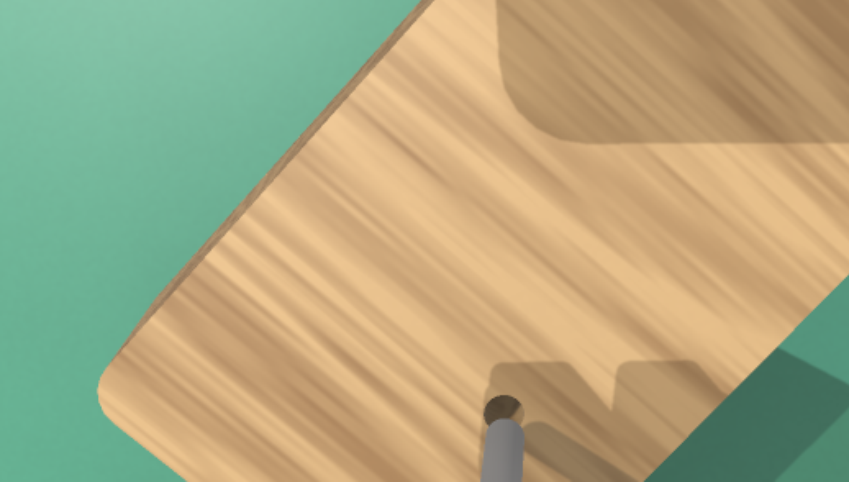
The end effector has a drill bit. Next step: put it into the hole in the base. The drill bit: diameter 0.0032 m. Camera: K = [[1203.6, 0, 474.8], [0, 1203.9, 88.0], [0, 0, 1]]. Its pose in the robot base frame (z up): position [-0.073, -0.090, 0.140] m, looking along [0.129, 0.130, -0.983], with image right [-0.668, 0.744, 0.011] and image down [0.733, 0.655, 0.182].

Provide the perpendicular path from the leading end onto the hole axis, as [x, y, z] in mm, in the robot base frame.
[-0.3, -0.3, 0.0]
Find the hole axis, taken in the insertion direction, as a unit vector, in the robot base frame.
[0.00, 0.00, -1.00]
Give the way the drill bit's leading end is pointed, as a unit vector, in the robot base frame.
[-0.05, 0.06, -1.00]
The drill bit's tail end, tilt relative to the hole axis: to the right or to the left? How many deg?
4 degrees left
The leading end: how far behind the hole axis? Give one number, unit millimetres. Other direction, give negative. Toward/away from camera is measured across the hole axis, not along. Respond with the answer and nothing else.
0.4
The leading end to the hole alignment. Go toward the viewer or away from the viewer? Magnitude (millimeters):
0.4 mm toward
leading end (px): [505, 434]
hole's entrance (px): [504, 414]
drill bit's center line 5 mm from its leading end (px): [502, 464]
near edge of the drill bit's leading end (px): [503, 416]
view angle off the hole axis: 26 degrees
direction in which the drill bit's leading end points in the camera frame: [0.06, -0.18, 0.98]
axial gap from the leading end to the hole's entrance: 2.9 mm
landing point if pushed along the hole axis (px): [504, 418]
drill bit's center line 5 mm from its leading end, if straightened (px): [507, 464]
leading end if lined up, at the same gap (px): [505, 429]
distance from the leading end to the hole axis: 0.4 mm
